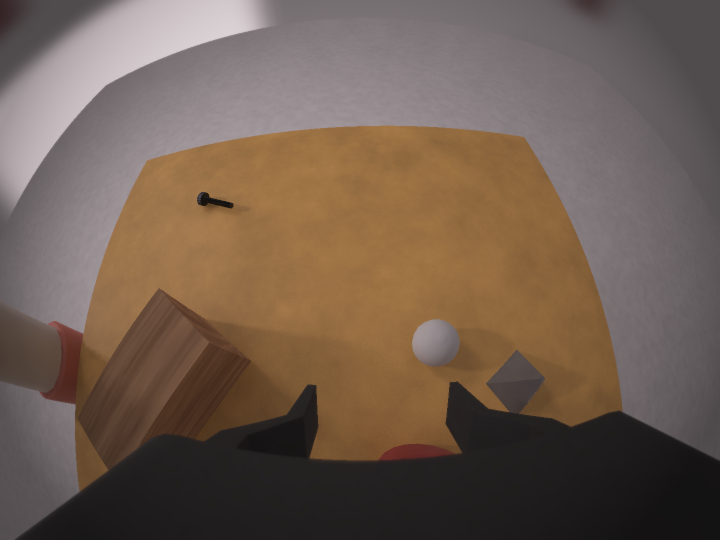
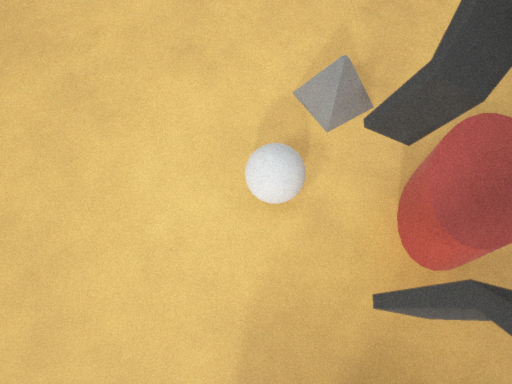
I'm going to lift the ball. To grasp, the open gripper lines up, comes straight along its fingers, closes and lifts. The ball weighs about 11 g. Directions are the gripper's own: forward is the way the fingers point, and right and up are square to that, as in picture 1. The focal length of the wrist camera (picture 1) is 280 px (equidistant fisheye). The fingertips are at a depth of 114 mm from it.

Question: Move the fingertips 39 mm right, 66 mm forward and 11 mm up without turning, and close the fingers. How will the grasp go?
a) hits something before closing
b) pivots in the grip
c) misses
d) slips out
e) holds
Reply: e

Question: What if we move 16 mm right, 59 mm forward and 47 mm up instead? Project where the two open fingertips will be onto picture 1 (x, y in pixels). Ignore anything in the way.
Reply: [356, 295] and [448, 294]

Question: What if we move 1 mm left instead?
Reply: [315, 406] and [445, 404]

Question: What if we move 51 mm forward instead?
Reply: [329, 370] and [424, 369]

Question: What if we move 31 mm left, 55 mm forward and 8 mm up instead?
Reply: [281, 354] and [374, 356]

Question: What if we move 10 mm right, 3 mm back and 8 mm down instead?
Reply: [340, 427] and [468, 420]

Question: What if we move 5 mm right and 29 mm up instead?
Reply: [327, 345] and [463, 342]

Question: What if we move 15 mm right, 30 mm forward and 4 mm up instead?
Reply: [353, 376] and [458, 372]

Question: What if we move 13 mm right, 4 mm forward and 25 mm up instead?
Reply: [346, 353] and [475, 349]
